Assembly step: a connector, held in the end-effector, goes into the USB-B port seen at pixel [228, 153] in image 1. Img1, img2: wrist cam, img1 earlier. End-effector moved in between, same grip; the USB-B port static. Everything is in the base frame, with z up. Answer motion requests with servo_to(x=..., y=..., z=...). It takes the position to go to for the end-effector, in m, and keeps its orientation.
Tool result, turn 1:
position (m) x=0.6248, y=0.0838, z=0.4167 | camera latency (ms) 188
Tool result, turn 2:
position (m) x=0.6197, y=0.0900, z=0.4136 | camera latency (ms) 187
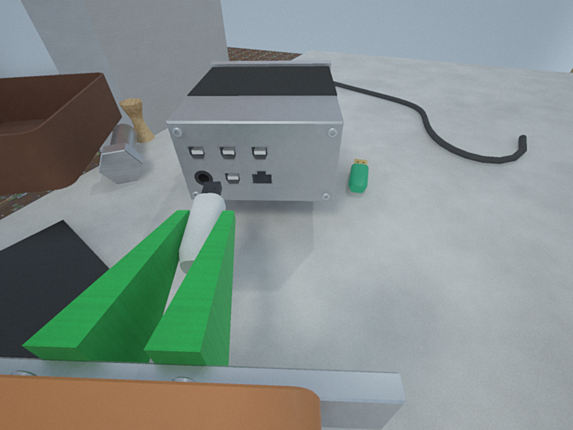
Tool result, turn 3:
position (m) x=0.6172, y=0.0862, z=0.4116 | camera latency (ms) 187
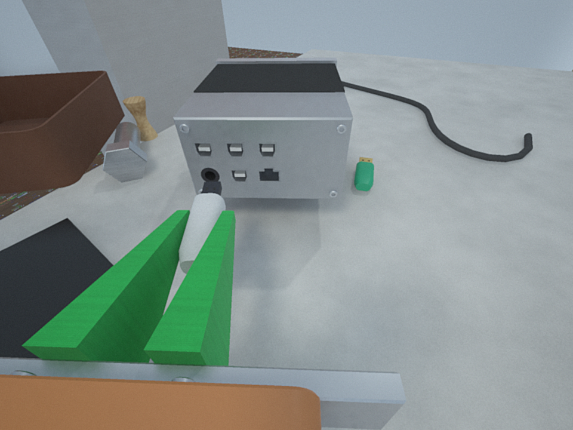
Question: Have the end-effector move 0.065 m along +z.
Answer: servo_to(x=0.6172, y=0.0862, z=0.4766)

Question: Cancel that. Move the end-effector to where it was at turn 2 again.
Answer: servo_to(x=0.6197, y=0.0900, z=0.4136)
